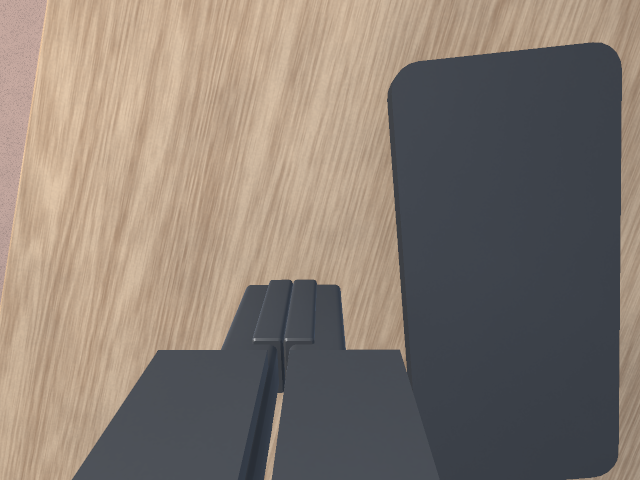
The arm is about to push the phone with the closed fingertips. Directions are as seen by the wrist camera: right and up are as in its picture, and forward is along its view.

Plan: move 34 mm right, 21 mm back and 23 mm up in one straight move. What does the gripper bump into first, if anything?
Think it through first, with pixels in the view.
Path of the gripper's tip: [293, 301] to [413, 229]
Height above the table: 4 mm to 21 mm
Nothing is in the way.
Answer: Nothing

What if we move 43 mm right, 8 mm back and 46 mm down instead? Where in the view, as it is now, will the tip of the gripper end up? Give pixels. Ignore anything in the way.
[434, 456]
